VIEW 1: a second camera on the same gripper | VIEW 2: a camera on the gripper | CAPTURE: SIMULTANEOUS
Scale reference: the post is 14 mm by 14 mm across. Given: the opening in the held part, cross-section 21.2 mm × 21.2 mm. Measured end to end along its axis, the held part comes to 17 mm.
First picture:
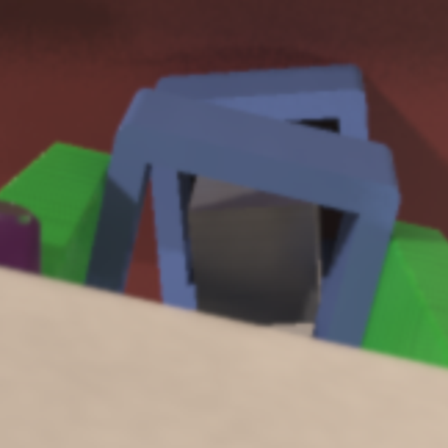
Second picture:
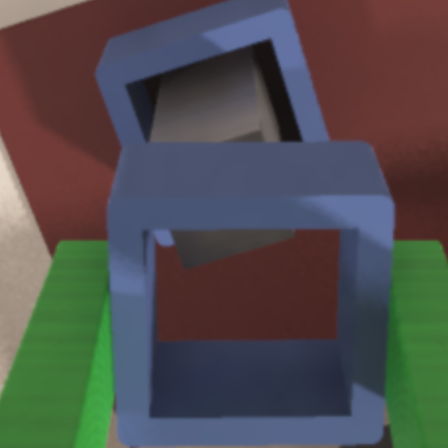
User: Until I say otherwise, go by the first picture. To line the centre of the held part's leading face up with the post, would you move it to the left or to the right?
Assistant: right
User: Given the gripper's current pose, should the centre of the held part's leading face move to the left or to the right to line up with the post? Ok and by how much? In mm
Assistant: right, 2.5 mm
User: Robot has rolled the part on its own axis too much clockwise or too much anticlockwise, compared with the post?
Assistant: clockwise
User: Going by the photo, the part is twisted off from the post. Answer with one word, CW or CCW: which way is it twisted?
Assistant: CW
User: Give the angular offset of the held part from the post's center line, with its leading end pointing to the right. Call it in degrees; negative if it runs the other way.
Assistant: 0.0
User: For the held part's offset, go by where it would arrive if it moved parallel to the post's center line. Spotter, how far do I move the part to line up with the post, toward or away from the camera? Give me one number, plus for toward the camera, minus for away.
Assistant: -4.9 mm
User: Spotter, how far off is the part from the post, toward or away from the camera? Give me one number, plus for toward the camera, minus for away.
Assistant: +4.9 mm
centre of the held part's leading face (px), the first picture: (236, 238)
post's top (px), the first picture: (255, 267)
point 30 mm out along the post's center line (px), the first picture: (244, 362)
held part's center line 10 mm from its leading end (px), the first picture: (231, 266)
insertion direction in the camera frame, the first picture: [0.04, -0.29, 0.95]
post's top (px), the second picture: (221, 201)
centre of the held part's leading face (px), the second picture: (247, 257)
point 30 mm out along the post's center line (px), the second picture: (220, 313)
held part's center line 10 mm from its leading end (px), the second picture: (249, 295)
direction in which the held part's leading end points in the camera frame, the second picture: [-0.02, -0.38, 0.93]
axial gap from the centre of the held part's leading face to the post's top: 6.1 mm
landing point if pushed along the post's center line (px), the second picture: (246, 237)
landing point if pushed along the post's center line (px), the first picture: (238, 223)
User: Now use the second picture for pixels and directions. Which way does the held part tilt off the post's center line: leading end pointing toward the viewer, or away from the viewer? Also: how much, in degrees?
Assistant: 0.0°
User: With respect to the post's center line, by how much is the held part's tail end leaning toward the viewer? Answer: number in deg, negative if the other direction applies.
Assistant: 0.0
